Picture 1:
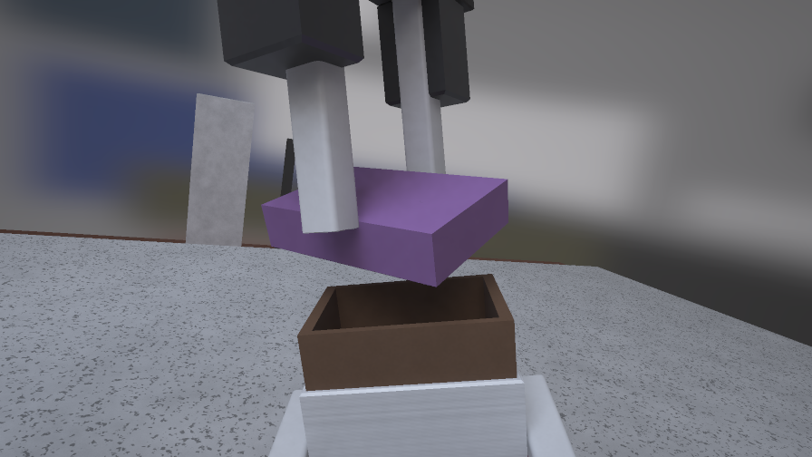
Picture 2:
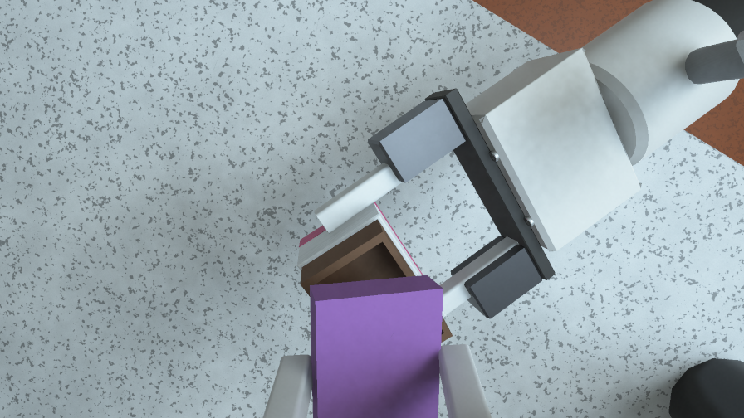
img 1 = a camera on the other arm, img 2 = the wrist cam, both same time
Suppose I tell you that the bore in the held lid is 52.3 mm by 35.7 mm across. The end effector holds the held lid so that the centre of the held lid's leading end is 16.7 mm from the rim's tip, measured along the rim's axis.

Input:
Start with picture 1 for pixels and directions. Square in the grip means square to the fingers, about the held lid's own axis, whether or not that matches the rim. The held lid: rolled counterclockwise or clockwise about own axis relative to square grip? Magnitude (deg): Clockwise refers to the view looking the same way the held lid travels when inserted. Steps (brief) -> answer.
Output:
Across its leading end, its midline runs from (319, 222) to (477, 251)
Square in the fingers, that would run from (313, 225) to (481, 247)
So it's rolled about 6° clockwise
So: 6° clockwise

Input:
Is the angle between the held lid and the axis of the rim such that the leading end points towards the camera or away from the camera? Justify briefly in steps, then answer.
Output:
If it were straight, the held lid would be seen about 77° from end-on
It's seen about 67° from end-on
Its tail end leans 77 - 67 = 10° towards the camera, so its leading end points away from the camera
So: away

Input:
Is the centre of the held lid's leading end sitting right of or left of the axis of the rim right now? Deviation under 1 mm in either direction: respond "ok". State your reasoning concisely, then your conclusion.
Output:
Leading end at (388, 235), rim at (406, 300)
Gap along the axis ≈ 16.7 mm
Pushed straight on, it lands at (394, 290)
Its miss has a component of 11.0 px left
Scale that way ≈ 3.54 px/mm
Offset = 11.0 / 3.54 = 3.1 mm
So: left

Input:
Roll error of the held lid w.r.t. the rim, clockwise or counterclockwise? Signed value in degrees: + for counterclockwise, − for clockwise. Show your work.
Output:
Across its leading end, its midline runs from (319, 222) to (477, 251)
Matched to the rim, that would run from (293, 243) to (486, 226)
So it's rolled about 34° clockwise
So: -34

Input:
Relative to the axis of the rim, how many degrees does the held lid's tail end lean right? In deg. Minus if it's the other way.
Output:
-1

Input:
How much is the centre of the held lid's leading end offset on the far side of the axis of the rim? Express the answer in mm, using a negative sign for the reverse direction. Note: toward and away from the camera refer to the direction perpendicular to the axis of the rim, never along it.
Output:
9.2

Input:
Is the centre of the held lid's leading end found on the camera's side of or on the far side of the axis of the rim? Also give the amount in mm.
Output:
9.2 mm to the far side

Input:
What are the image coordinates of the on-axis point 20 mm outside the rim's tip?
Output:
(399, 229)

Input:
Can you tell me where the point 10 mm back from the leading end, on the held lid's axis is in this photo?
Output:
(384, 202)

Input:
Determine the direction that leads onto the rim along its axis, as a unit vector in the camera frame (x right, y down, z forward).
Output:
[0.10, 0.97, 0.22]

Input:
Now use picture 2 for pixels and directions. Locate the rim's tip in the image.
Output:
(379, 311)

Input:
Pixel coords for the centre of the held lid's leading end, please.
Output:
(369, 358)

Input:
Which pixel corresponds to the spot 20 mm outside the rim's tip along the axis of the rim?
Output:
(387, 342)

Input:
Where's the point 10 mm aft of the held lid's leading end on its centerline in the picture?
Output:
(378, 375)

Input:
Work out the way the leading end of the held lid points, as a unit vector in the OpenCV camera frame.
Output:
[-0.26, -0.19, 0.95]

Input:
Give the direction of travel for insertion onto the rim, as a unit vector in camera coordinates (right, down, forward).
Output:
[-0.10, -0.28, 0.95]

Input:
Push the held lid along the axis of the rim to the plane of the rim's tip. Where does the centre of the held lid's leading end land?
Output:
(365, 331)
